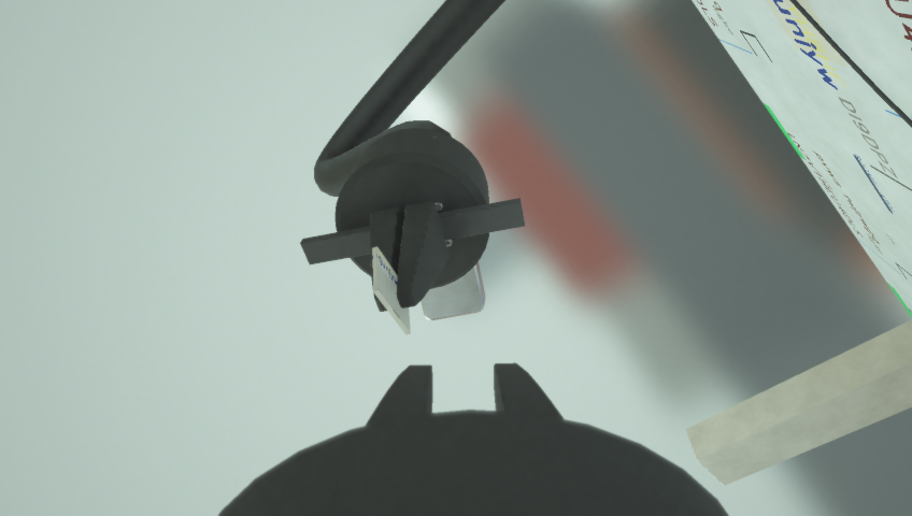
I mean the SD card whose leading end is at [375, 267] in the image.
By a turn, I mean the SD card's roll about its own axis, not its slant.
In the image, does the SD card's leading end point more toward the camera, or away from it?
Toward

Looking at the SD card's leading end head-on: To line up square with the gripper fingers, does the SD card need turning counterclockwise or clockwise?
Clockwise

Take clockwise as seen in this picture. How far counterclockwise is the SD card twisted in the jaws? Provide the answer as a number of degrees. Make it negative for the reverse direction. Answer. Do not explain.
6
